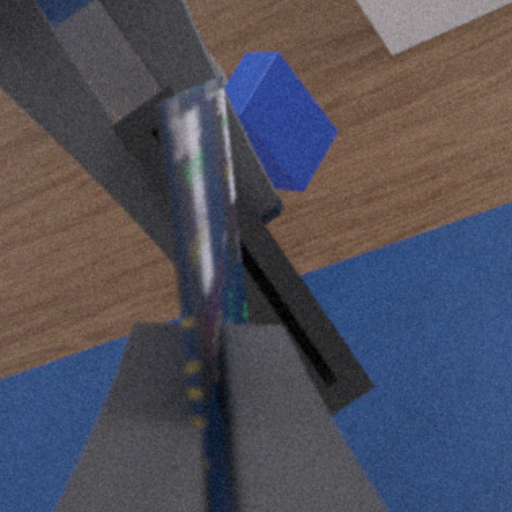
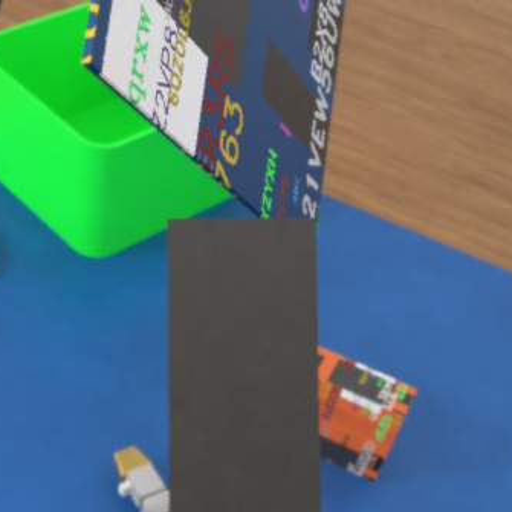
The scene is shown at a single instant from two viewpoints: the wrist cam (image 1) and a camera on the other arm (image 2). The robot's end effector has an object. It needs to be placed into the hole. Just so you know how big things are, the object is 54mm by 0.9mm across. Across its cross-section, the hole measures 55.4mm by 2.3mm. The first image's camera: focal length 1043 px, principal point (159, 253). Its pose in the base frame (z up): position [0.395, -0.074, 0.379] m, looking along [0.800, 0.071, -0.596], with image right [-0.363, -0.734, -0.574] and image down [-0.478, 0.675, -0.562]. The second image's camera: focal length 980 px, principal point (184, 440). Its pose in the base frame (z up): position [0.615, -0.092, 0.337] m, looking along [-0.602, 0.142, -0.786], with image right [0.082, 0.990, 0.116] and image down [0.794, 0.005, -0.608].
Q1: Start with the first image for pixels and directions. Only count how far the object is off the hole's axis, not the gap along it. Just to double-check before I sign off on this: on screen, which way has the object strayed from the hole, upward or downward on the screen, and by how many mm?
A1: Upward, 4 mm

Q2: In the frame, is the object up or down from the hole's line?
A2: It's up from the line in the frame.

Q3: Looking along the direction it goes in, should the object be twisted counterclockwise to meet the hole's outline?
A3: Yes.

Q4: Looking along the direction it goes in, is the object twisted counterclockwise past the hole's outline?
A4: No.

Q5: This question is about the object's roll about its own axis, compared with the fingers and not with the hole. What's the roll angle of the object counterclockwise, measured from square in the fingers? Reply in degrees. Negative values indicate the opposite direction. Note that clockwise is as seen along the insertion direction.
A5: 8

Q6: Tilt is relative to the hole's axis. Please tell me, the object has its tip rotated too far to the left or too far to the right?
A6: Too far to the right.

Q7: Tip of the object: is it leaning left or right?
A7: Right.

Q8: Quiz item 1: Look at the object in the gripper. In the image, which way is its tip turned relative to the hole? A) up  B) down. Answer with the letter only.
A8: A
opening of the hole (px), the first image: (245, 257)
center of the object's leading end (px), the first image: (237, 241)
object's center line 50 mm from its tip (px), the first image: (221, 318)
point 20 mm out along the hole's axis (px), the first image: (255, 270)
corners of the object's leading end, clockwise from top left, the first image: (217, 85), (223, 84), (255, 389), (250, 390)
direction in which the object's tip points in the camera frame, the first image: [0.11, -0.19, 0.98]
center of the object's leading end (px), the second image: (222, 184)
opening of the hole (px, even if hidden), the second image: (223, 307)
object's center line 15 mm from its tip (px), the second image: (239, 54)
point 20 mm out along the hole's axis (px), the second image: (221, 135)
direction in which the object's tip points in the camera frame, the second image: [-0.13, 0.99, -0.10]
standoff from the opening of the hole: 13 mm
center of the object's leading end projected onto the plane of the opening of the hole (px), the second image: (223, 297)
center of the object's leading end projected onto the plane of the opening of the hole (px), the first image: (232, 235)
